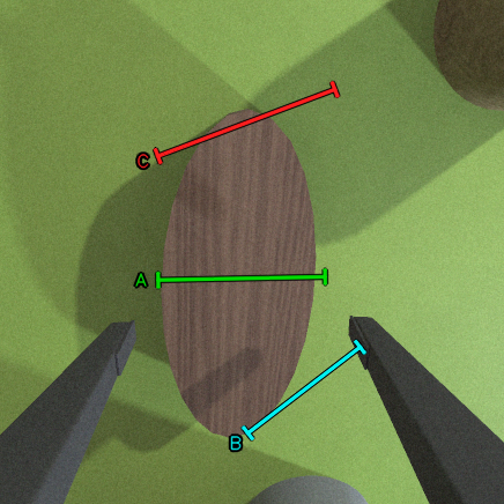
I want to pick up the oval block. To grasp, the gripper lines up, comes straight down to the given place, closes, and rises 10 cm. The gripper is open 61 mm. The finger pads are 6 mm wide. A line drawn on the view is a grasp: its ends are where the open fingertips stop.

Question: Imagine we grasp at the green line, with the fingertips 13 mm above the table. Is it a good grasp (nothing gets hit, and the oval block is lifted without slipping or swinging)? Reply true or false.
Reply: true
